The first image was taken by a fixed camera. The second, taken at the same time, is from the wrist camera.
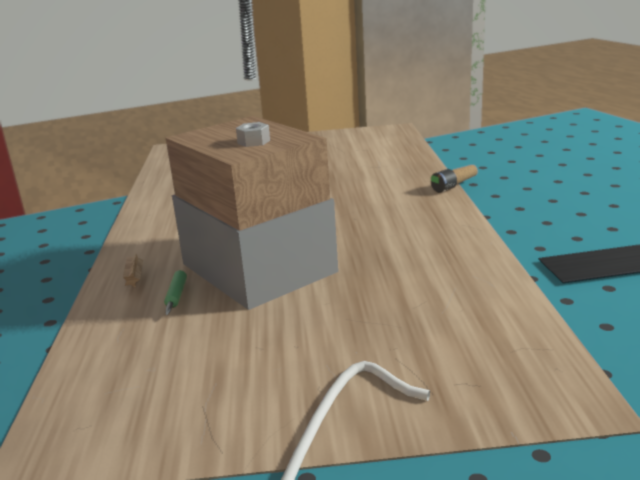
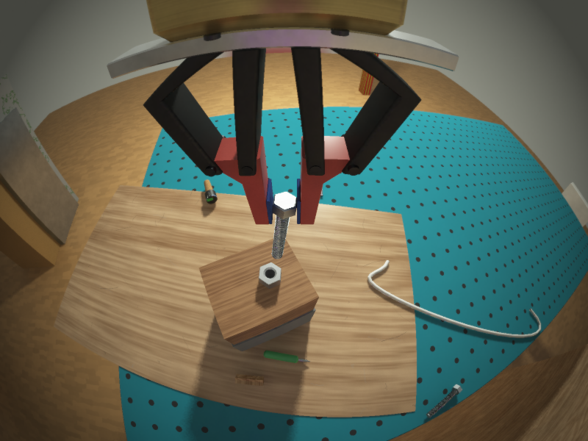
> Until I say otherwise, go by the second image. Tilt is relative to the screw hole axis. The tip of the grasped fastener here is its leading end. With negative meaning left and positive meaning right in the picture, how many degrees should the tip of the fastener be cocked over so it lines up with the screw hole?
5°
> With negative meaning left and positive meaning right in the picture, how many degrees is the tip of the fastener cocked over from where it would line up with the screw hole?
-5°
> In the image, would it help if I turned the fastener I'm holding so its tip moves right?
Yes
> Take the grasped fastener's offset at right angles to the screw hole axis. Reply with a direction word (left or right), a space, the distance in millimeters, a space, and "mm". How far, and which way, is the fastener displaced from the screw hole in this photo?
right 7 mm
